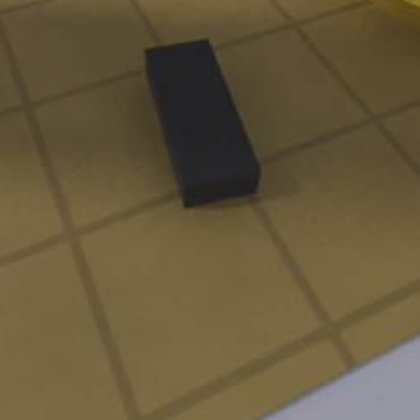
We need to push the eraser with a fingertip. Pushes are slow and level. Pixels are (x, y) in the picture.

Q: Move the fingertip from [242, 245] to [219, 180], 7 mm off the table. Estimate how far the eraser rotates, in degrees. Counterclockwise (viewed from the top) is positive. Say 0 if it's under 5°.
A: 0
